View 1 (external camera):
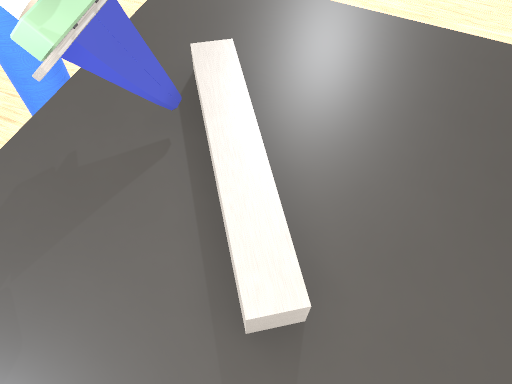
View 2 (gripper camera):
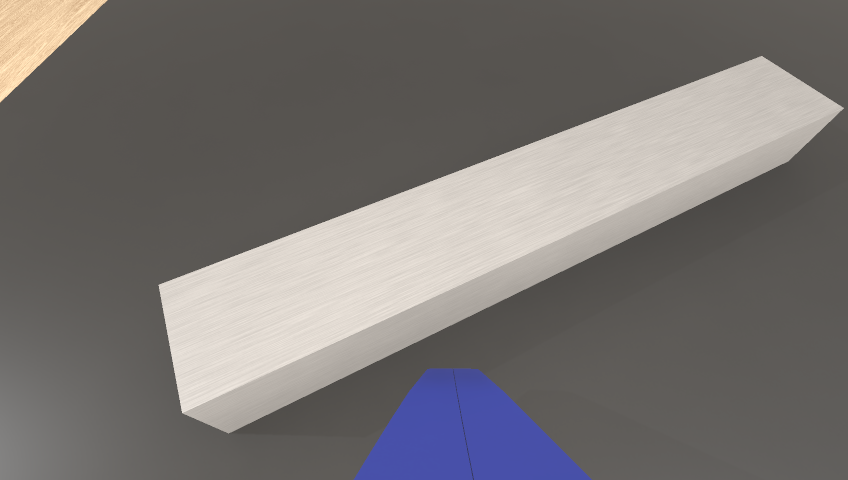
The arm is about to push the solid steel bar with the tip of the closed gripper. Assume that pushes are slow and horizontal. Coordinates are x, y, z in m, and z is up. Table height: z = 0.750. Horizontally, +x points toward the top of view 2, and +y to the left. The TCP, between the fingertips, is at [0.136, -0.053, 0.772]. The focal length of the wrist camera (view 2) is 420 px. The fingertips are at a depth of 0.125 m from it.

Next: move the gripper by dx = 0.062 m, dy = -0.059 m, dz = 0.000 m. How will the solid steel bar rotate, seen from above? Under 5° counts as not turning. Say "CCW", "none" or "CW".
none

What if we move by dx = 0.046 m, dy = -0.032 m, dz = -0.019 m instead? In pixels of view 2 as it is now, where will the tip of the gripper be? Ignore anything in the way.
[526, 272]

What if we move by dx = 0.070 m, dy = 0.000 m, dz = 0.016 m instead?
[448, 164]

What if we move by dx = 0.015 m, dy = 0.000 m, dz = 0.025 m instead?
[457, 292]
